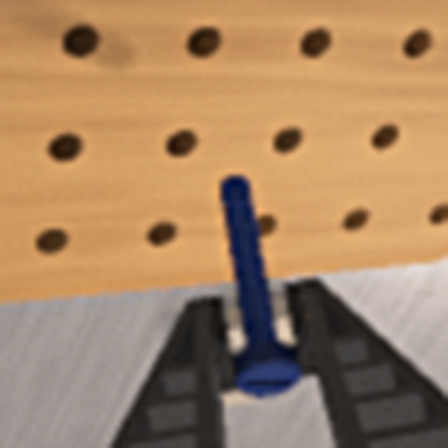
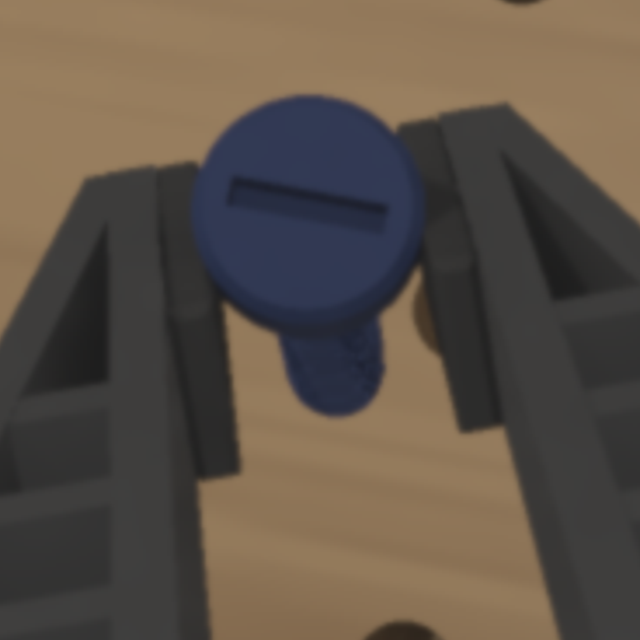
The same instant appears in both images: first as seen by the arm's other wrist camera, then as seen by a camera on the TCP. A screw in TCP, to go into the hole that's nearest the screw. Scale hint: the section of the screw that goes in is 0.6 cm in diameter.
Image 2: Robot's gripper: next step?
Tilt the screw's tail end 11° left and 11° down in the image, pivoting on its tip. Move the screw 4 mm right and 4 mm up in the image. Then slide it straight in.
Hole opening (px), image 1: (181, 143)
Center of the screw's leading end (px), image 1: (234, 183)
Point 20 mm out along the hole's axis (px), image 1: (214, 207)
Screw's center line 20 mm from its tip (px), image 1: (249, 272)
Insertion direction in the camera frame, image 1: [-0.36, -0.61, 0.71]
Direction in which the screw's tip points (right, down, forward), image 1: [-0.15, -0.77, 0.62]
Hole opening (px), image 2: (464, 309)
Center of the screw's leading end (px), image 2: (336, 369)
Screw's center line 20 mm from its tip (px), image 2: (323, 298)
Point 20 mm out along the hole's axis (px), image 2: (399, 302)
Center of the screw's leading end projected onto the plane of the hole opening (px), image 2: (402, 370)
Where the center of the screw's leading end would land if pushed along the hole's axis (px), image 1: (202, 124)
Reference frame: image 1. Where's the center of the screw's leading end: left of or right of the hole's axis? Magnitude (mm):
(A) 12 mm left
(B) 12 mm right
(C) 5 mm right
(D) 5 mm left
C
